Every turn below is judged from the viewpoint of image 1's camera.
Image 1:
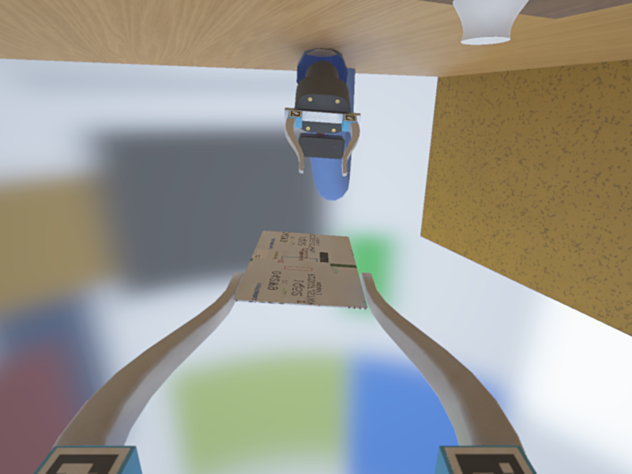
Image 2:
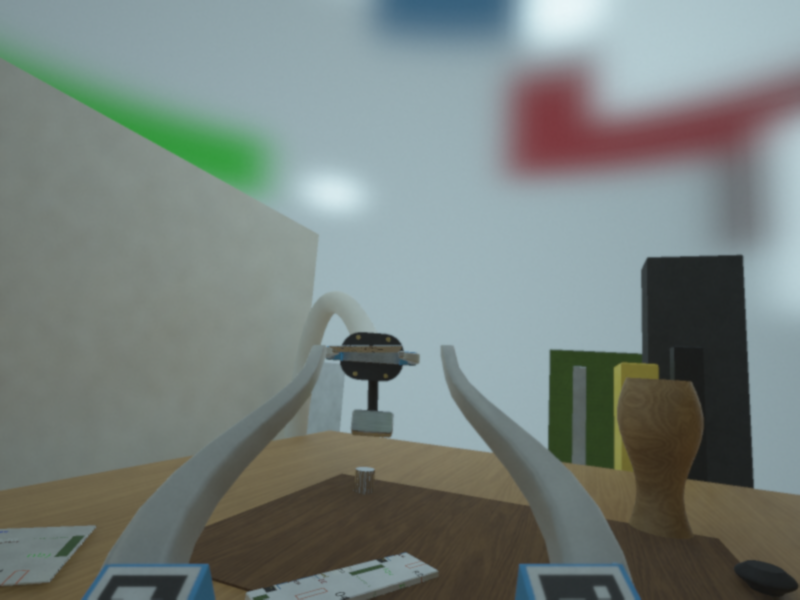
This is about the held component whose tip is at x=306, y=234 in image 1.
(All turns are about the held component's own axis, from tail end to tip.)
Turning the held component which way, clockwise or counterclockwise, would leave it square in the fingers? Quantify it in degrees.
counterclockwise, 4 degrees

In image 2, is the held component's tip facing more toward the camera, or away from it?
toward
